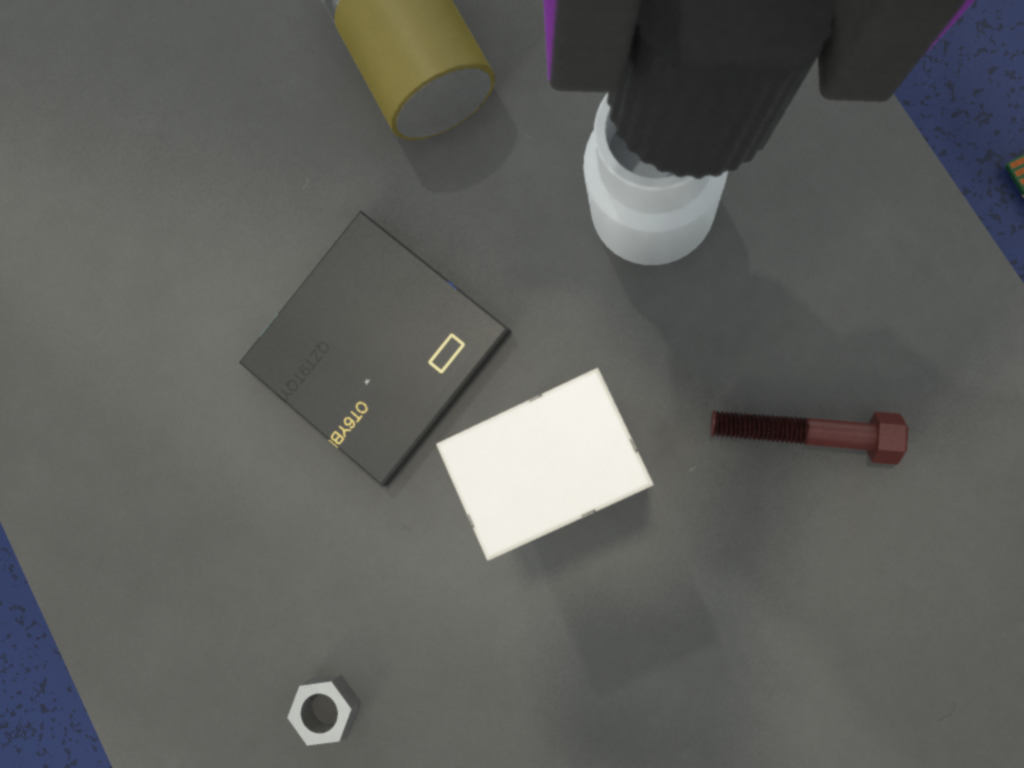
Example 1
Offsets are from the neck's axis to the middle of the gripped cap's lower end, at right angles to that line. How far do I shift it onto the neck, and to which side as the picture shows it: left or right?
5.3 mm to the left
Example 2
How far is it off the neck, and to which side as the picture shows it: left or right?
5.3 mm to the right
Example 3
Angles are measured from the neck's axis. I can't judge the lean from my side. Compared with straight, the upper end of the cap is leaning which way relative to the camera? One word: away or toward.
away
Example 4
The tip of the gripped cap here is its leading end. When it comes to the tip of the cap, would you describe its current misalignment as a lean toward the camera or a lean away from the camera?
Toward
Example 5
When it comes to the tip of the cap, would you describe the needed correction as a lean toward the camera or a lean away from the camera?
Away
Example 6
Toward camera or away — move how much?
0.7 mm toward the camera.
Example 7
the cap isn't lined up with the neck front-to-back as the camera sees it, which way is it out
back, away from the camera
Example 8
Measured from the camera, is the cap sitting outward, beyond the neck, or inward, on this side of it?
Outward
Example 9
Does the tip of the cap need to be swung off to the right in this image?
Yes.
